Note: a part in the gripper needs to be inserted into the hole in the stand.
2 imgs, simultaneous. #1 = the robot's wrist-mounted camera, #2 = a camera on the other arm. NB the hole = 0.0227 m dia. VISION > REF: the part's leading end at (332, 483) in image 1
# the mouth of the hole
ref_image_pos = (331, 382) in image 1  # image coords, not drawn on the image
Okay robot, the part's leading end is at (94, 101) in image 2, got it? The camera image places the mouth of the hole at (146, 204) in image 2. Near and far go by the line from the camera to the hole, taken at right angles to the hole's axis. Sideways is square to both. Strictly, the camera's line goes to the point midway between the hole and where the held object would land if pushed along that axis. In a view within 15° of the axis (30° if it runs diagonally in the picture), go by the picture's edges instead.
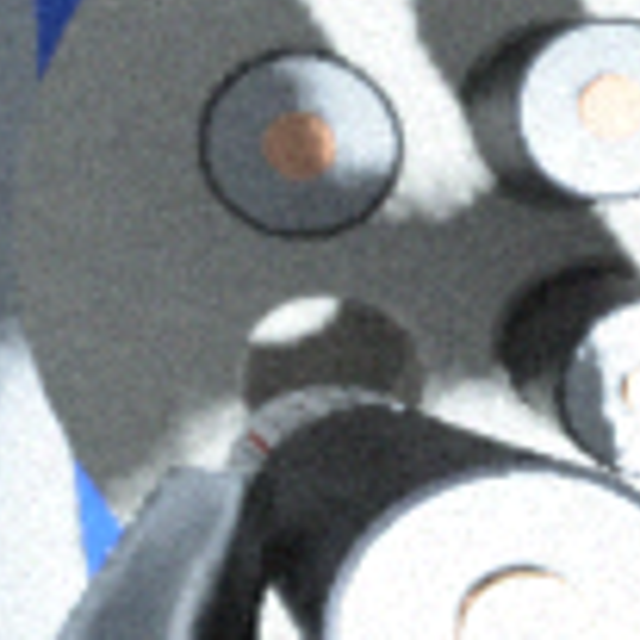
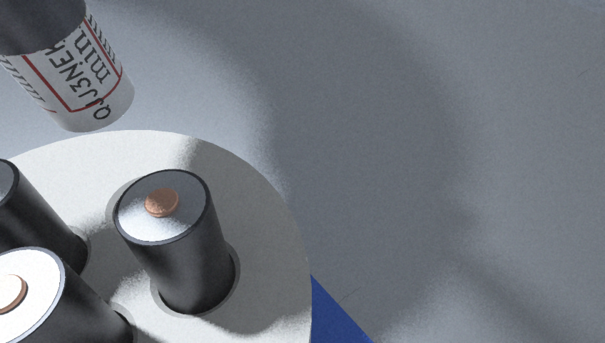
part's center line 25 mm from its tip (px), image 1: (376, 518)
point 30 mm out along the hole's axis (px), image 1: (336, 426)
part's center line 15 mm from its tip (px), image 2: (61, 55)
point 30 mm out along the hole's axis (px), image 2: (111, 139)
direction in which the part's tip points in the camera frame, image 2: [0.05, 0.52, 0.85]
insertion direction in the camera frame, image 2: [0.01, 0.65, 0.76]
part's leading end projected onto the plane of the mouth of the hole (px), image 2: (143, 194)
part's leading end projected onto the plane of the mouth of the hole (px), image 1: (326, 412)
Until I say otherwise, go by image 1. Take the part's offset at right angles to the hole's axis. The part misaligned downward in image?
Yes
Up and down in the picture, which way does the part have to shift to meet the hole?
Up
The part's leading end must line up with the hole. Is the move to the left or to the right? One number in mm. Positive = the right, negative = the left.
0.6
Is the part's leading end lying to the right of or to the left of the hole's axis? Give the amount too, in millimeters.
0.6 mm left
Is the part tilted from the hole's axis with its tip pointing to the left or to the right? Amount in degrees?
7° left
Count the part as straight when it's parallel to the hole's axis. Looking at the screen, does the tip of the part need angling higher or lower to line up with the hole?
Higher
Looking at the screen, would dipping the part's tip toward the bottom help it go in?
No
